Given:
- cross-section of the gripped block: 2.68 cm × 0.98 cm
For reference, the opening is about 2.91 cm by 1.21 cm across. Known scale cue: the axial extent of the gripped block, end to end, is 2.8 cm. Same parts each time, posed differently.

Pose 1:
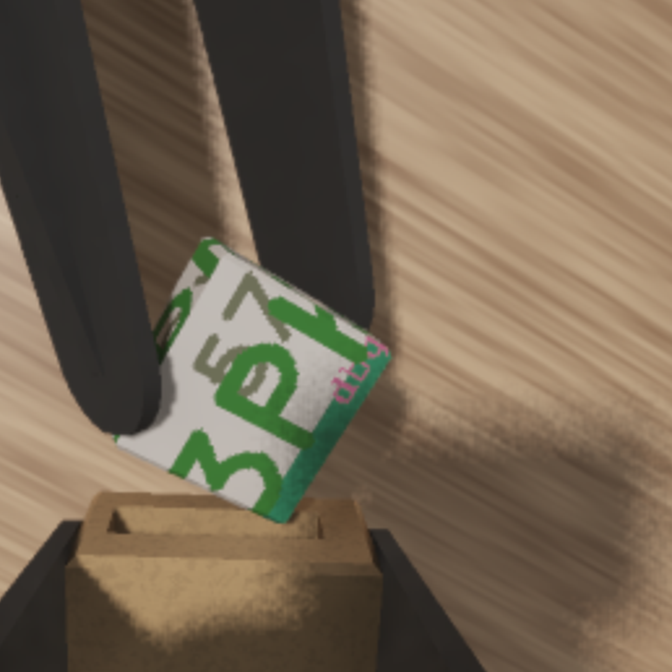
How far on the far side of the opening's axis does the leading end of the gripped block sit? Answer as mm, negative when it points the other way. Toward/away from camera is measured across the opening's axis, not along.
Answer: -0.1
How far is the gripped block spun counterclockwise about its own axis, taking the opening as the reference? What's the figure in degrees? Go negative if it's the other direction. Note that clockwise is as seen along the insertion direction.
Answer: 18
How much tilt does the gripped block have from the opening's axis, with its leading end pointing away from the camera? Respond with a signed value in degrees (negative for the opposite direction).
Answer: 0

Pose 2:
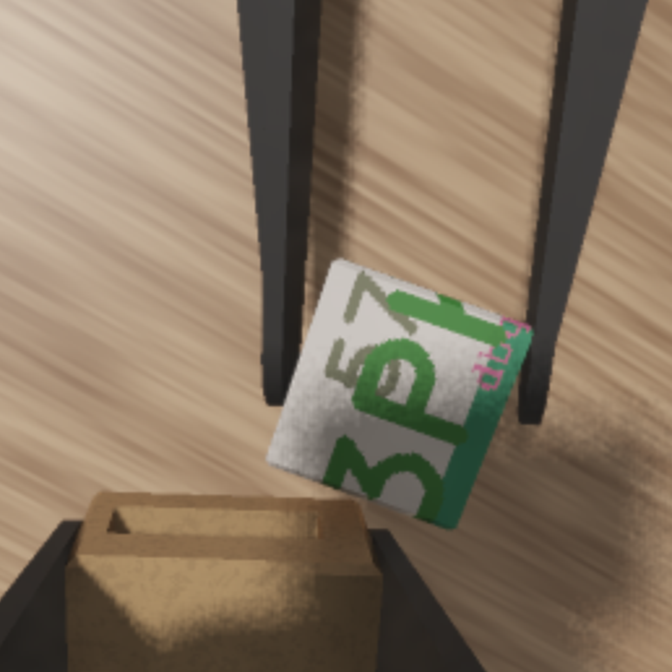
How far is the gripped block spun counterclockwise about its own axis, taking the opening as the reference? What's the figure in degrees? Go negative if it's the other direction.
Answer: -11
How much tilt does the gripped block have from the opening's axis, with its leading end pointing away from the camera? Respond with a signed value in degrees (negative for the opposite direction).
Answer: -4
